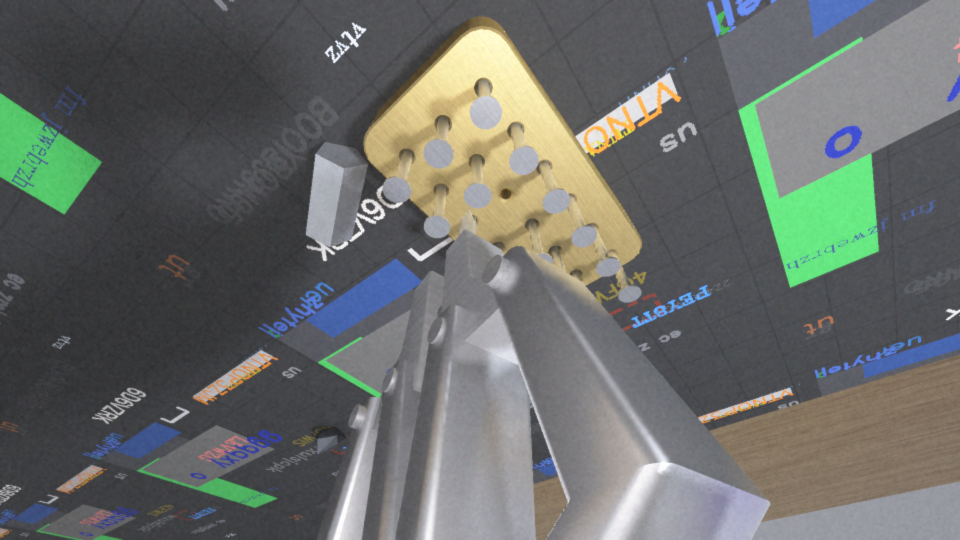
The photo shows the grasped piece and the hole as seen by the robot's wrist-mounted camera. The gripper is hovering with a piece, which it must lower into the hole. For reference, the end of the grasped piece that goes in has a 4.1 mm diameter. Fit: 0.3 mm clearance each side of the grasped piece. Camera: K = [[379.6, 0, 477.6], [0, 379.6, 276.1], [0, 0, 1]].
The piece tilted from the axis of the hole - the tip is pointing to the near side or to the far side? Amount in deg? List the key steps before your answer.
Tip at (468, 210)
10 mm back along its center line: (466, 230)
If it were straight, that would be at (468, 229)
The difference has a component of 1.4 px to the far side
At about 3.18 px/mm, that's 1.4 / 3.18 = 0.4 mm
Its rear end leans asin(0.4 / 10) = 2° that way, so its tip points to the near side
Answer: near side, 2 deg
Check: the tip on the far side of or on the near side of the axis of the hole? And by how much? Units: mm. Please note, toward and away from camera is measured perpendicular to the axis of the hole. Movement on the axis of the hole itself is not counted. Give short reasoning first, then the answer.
Tip at (468, 210), hole at (506, 195)
Gap along the axis ≈ 42.8 mm
Pushed straight in, it lands at (468, 150)
Its miss has a component of 47.9 px to the near side
Scale that way ≈ 2.42 px/mm
Offset = 47.9 / 2.42 = 19.8 mm
Answer: near side, 19.8 mm
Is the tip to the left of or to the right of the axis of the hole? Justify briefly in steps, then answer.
Tip at (468, 210), hole at (506, 195)
Gap along the axis ≈ 42.8 mm
Pushed straight in, it lands at (468, 150)
Its miss has a component of 33.2 px left
Scale that way ≈ 2.59 px/mm
Offset = 33.2 / 2.59 = 12.8 mm
Answer: left
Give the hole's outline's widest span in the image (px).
12 px
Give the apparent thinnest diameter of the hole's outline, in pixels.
10 px
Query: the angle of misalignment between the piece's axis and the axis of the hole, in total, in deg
4 deg
